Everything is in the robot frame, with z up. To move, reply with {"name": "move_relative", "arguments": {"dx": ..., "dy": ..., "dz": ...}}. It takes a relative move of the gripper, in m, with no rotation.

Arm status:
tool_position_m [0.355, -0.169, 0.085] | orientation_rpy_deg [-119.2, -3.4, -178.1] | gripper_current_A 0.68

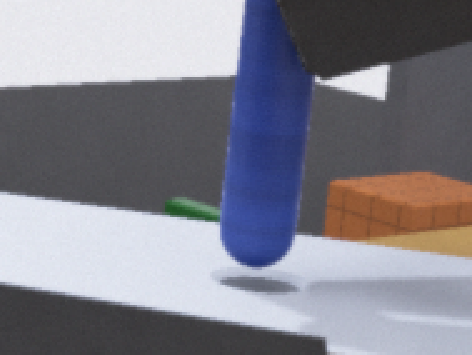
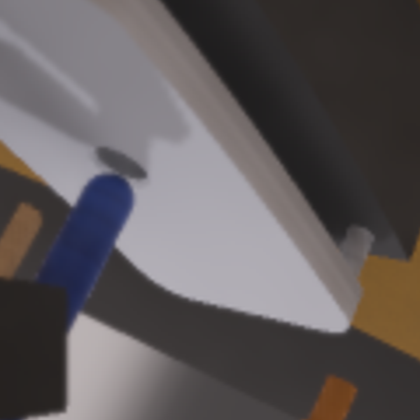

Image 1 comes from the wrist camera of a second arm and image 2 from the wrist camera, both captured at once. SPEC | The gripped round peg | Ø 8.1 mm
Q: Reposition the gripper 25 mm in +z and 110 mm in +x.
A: {"name": "move_relative", "arguments": {"dx": 0.110, "dy": 0.000, "dz": 0.025}}
